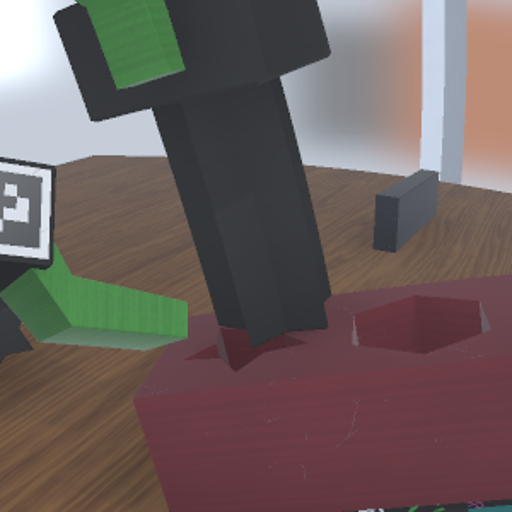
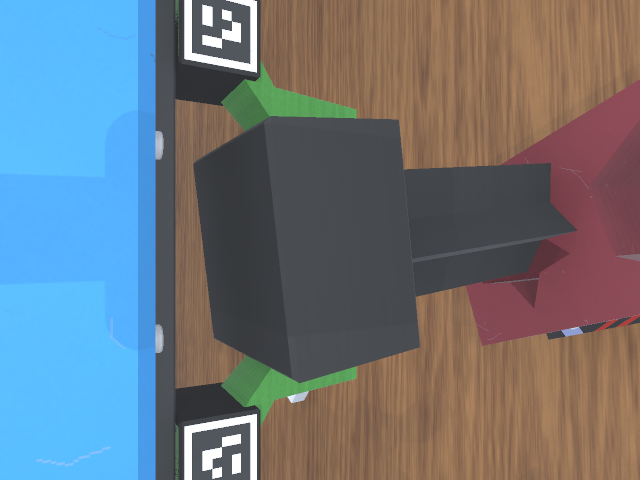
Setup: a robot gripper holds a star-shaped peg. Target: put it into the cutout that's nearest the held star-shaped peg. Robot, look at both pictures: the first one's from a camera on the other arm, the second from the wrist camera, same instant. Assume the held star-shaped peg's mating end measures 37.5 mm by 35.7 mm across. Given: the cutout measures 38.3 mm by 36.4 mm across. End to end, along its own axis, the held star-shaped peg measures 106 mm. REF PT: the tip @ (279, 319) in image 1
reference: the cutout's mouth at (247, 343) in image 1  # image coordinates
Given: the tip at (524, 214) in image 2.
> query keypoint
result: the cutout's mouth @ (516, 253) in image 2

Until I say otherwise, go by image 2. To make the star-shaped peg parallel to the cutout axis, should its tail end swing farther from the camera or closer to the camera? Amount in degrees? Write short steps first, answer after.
Tip at (524, 214)
50 mm back along its center line: (415, 228)
If it were straight, that would be at (411, 215)
The difference has a component of 3.3 px closer to the camera
At about 2.24 px/mm, that's 3.3 / 2.24 = 1.5 mm
Its tail end leans asin(1.5 / 50) = 2° that way, so its tip points farther from the camera
Answer: Farther, 2 degrees
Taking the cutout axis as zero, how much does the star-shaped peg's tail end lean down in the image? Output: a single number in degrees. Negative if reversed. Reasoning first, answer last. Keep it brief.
Tip at (524, 214)
50 mm back along its center line: (415, 228)
If it were straight, that would be at (411, 215)
The difference has a component of 13.5 px down in the image
At about 3.42 px/mm, that's 13.5 / 3.42 = 3.9 mm
Its tail end leans asin(3.9 / 50) = 4° that way, so its tip points up in the image
Answer: 4
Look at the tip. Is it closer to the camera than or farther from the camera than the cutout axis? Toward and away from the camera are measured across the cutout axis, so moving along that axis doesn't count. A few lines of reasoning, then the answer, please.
Image 2: tip at (524, 214), cutout at (516, 253)
Image 1: tip at (279, 319), cutout at (247, 343)
Let g be the gap along the axis, d the offset away from image 2's camera, and s the offset downward in image 2
s ≈ -13.5 mm
In image 2 it looks -3.4 mm out along the axis: 0.62 g + 0.78 d + 0.05 s = -3.4
In image 1 it looks 4.9 mm out along the axis: 0.93 g + 0.2 d - 0.3 s = 4.9
Solving: g = 2.0 mm, d = -5.1 mm
Answer: Closer
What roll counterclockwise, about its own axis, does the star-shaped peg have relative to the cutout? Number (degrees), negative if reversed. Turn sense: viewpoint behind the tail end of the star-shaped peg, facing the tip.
-19
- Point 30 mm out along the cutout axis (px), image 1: (222, 247)
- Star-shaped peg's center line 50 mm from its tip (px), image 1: (239, 163)
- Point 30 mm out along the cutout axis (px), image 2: (454, 257)
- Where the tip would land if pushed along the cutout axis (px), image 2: (528, 214)
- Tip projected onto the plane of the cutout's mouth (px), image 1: (281, 324)
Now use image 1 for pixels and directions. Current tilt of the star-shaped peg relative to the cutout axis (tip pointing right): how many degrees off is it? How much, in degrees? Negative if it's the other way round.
1
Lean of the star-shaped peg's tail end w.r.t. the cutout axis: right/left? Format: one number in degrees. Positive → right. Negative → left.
-1
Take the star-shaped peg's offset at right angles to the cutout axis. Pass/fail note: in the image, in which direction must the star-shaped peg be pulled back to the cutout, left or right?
Left
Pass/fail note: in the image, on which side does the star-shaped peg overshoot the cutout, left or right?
Right
